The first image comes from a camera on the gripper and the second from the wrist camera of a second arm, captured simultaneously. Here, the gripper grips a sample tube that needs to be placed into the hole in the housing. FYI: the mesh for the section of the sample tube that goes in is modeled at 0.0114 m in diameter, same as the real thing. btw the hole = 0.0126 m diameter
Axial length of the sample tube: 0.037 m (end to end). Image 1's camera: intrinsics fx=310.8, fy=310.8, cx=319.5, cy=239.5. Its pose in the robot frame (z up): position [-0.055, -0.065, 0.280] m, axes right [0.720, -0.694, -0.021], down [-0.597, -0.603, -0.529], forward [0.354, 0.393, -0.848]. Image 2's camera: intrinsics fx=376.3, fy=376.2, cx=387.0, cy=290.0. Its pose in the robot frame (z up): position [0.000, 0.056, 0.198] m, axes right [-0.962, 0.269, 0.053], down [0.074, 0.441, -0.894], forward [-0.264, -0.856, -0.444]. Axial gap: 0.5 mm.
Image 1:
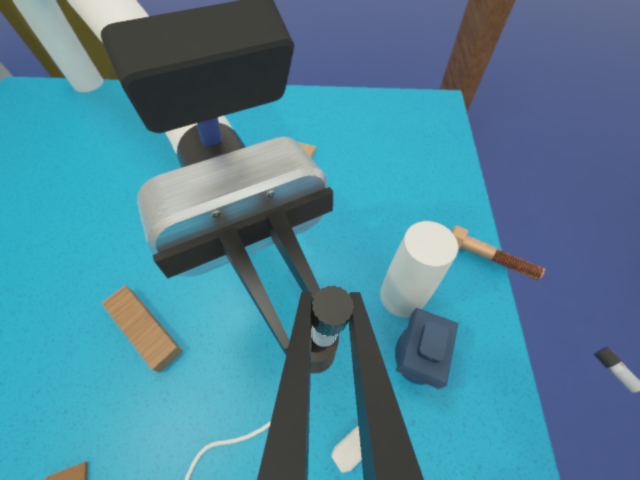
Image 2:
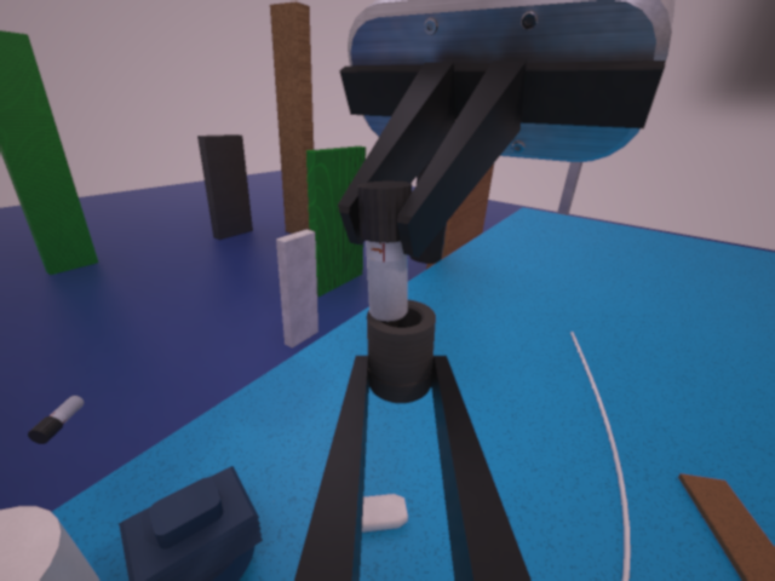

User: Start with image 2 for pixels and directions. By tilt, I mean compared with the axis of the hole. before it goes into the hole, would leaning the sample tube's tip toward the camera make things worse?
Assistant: yes
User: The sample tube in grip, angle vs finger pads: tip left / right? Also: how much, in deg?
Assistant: 4.1° right
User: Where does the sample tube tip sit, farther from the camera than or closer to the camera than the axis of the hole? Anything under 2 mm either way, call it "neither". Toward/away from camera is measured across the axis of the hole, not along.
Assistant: neither
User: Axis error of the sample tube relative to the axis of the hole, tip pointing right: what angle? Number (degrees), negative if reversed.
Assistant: 1.5
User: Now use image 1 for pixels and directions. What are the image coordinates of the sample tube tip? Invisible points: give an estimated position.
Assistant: (323, 333)
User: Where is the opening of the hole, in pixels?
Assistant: (315, 337)
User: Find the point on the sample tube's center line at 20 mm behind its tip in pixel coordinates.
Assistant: (328, 320)
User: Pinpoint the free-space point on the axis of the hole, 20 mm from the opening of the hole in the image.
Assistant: (316, 321)
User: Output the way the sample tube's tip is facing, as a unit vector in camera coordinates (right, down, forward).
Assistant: [-0.07, 0.52, 0.85]
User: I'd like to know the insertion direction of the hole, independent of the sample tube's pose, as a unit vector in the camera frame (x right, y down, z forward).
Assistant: [-0.02, 0.56, 0.83]
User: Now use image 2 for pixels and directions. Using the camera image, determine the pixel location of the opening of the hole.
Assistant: (401, 315)
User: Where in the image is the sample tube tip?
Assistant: (388, 313)
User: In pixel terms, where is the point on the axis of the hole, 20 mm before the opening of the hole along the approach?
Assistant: (402, 252)
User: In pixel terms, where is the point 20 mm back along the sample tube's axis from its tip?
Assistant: (386, 249)
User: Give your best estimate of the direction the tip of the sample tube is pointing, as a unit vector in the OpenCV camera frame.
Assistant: [0.03, 0.92, 0.40]
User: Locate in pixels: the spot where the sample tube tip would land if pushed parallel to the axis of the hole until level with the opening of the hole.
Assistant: (388, 314)
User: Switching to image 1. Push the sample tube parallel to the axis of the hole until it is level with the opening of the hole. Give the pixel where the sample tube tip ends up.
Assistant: (323, 334)
